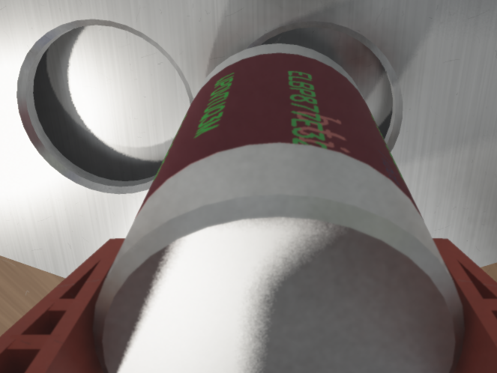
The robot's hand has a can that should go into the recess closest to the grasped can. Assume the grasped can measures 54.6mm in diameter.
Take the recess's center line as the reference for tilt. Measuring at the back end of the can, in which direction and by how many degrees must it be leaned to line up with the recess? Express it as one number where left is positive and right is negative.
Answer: +2.1°

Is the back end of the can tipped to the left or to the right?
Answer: right

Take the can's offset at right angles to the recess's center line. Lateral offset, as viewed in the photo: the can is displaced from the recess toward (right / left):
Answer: Left

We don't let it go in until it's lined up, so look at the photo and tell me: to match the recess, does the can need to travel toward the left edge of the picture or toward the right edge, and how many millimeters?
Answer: Toward the right edge, 10.0 mm

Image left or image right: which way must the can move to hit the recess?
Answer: Image right

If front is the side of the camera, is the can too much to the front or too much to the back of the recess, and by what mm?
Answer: Too much to the back, 1.8 mm.

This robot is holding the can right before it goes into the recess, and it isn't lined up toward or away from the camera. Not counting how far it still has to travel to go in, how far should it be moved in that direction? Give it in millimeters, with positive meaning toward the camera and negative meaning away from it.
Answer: +1.8 mm

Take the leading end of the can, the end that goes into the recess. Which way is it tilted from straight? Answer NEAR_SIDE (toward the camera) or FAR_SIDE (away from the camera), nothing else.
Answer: NEAR_SIDE

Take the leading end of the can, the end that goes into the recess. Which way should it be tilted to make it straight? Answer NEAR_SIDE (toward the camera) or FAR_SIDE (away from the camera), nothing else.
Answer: FAR_SIDE
